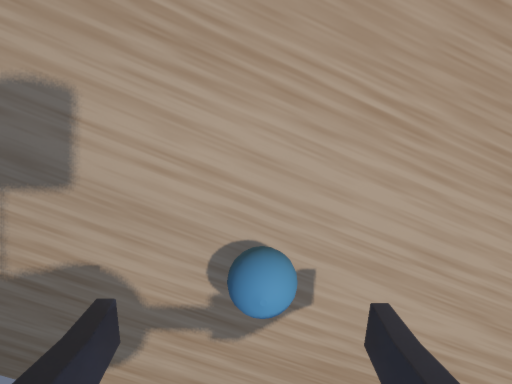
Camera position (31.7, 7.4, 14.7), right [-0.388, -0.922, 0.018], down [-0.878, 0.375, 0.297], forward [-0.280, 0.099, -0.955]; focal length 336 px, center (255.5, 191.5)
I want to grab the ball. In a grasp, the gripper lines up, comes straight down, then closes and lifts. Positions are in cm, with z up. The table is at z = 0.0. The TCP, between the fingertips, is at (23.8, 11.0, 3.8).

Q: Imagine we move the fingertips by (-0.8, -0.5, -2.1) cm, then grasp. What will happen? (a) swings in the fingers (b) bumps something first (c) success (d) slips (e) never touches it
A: c
